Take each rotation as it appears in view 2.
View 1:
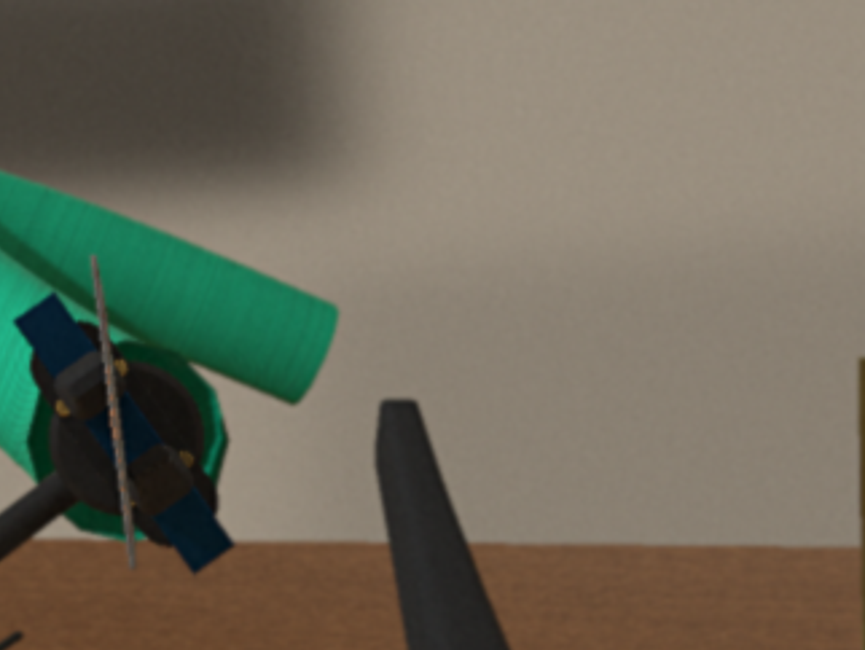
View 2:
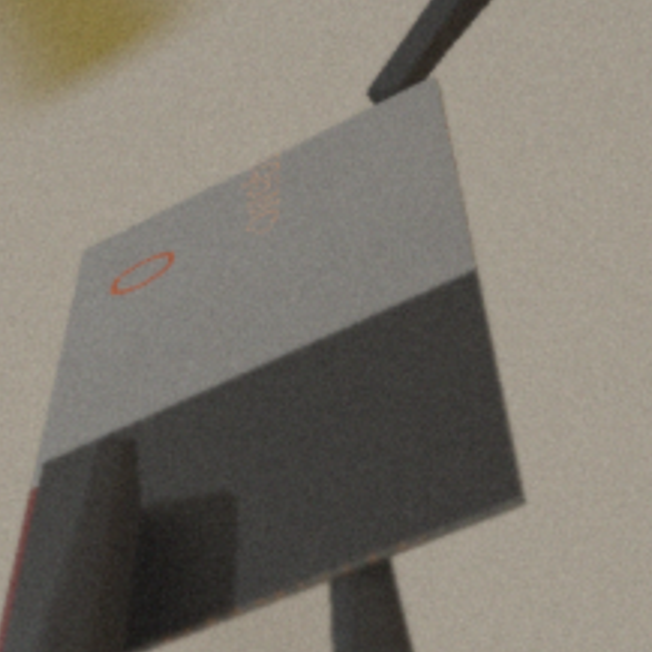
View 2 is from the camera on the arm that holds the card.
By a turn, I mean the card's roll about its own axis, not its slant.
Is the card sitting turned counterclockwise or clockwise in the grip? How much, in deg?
counterclockwise, 28.3 deg
